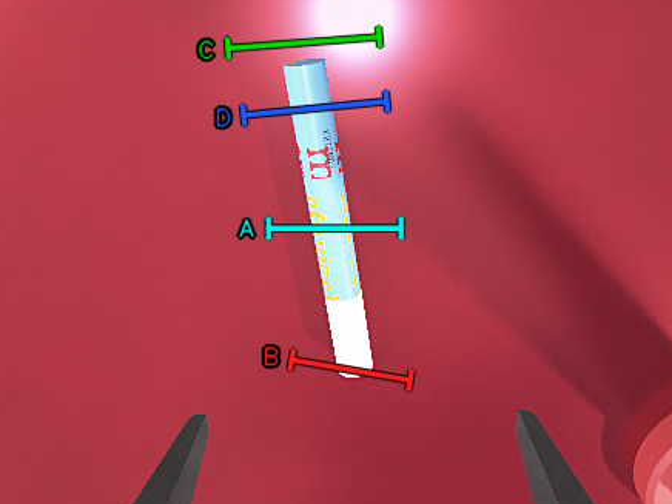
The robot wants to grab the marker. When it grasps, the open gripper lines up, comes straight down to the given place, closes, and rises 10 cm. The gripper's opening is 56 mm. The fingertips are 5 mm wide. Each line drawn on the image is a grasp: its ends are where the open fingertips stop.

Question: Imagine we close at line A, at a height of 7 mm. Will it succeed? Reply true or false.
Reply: true
